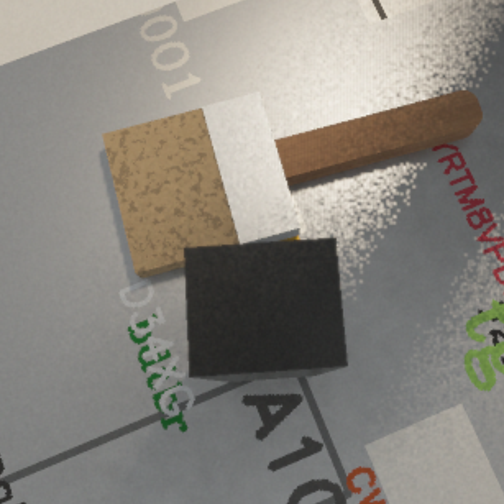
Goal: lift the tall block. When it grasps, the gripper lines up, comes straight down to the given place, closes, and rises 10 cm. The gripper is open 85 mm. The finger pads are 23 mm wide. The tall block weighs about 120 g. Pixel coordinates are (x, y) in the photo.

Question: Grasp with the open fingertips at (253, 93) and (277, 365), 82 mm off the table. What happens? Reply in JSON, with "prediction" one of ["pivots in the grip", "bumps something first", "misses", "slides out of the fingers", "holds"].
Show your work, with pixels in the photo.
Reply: Way in: a finger hits the tall block at (330, 367).
Answer: {"prediction": "bumps something first"}
